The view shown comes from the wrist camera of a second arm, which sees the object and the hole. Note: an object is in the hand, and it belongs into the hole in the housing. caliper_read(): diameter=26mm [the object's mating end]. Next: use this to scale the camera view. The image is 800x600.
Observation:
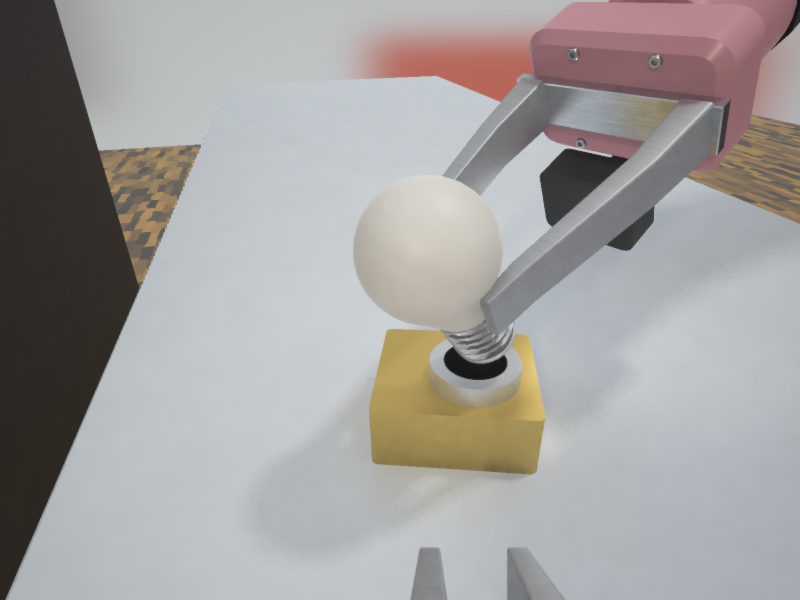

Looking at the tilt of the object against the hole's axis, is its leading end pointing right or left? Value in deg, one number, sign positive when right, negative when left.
22.3
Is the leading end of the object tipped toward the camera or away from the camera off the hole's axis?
away
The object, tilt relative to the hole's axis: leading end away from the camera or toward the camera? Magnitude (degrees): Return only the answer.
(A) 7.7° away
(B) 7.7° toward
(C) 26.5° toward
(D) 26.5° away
D
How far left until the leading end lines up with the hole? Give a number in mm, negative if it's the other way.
4
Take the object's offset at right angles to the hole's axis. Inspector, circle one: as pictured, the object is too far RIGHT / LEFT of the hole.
Right
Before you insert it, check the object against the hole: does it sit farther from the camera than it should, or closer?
Closer
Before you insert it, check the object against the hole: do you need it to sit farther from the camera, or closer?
Farther
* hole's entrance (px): (475,360)
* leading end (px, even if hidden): (485,336)
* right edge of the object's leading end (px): (514,333)
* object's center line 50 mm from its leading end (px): (434,262)
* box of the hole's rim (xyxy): [443, 342, 507, 380]
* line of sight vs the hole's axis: 54.3°
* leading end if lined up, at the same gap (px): (477,330)
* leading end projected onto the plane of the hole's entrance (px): (483,366)
